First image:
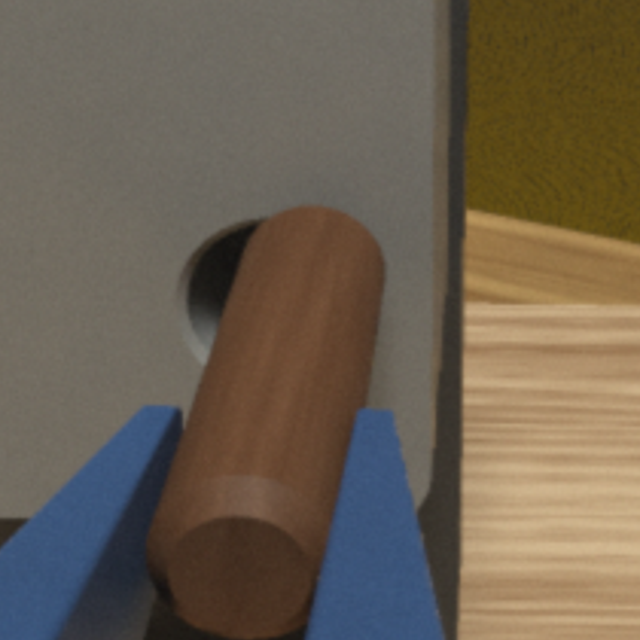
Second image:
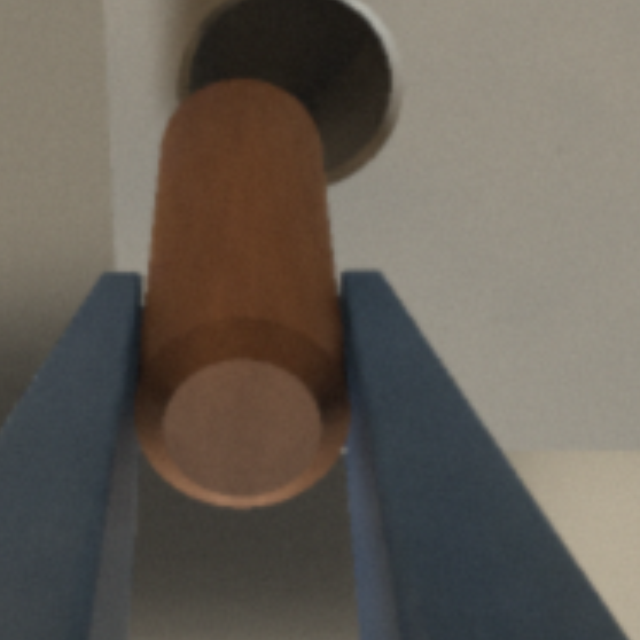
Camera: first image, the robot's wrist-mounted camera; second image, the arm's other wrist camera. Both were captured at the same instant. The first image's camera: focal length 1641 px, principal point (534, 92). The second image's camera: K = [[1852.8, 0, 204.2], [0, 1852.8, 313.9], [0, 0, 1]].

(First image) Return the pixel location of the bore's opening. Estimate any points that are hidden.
(273, 308)

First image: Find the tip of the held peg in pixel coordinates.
(316, 262)

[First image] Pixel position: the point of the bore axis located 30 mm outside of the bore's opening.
(225, 468)

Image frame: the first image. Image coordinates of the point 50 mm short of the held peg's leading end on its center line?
(240, 574)

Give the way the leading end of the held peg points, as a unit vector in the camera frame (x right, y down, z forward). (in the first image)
[-0.02, -0.35, 0.94]

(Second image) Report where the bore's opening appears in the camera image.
(290, 89)

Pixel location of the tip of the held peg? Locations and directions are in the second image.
(240, 148)

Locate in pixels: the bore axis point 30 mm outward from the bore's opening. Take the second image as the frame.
(301, 237)

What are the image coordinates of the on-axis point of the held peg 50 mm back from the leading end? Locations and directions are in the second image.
(242, 428)

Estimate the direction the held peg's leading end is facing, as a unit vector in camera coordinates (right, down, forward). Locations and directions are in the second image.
[0.02, -0.44, 0.90]

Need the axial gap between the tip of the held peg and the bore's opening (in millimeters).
0 mm

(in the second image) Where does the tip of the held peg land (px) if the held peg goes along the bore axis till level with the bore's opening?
(240, 146)

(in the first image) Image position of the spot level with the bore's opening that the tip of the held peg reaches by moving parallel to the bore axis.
(316, 260)

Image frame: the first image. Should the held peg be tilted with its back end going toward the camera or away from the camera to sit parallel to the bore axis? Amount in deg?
Toward, 1 deg

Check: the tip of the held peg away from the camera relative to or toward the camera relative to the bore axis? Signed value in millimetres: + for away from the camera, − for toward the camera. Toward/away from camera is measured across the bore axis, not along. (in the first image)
-6

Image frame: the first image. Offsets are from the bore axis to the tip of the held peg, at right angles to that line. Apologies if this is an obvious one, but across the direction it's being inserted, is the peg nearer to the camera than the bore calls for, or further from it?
nearer

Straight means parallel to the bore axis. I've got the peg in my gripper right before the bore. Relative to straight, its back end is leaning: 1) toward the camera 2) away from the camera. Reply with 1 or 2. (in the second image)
1
